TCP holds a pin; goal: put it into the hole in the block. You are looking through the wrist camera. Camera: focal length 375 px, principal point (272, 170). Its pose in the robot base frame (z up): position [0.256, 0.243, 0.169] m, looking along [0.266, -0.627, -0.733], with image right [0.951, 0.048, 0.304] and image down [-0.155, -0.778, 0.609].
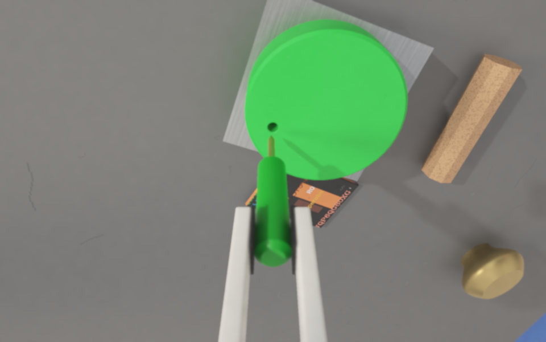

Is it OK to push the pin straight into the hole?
Not yet. Shift the pin 0.8 mm right and 0.8 mm to the near side. Then push it straight in.
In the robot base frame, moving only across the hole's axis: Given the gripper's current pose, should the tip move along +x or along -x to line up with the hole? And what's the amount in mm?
+x, 0.7 mm
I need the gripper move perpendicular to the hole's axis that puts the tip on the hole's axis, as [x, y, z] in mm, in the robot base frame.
[0.7, 0.9, 0.2]
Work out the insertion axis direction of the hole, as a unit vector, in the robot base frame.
[0.30, -0.10, -0.95]
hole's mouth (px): (272, 127)
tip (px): (271, 135)
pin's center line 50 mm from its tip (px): (272, 202)
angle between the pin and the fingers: 1°
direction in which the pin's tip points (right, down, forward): [-0.01, -0.55, 0.83]
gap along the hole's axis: 6.5 mm
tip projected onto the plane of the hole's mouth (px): (271, 129)
